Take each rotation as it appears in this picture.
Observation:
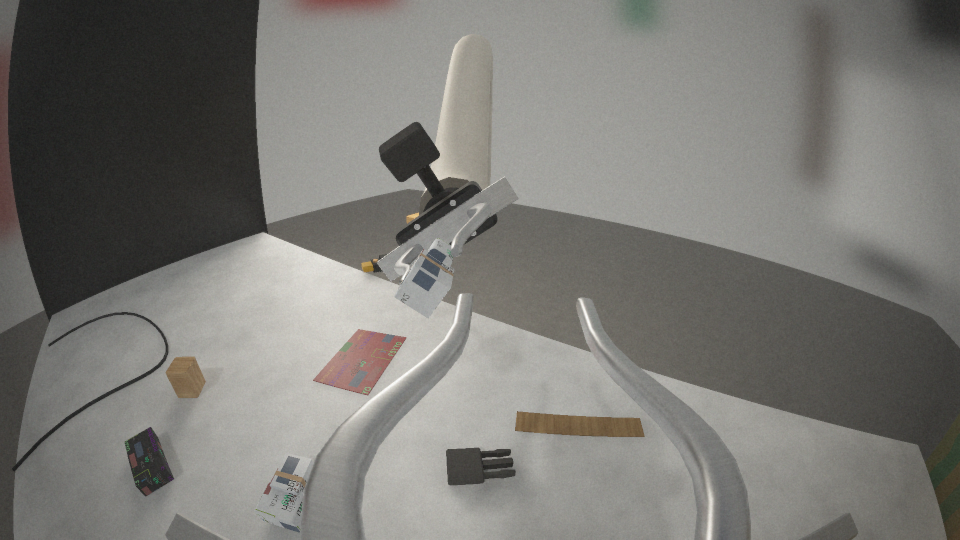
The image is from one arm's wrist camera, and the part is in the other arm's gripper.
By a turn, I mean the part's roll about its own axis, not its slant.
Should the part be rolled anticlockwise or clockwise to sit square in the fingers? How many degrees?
clockwise, 21 degrees
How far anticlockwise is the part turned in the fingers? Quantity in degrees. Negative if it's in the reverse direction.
+21
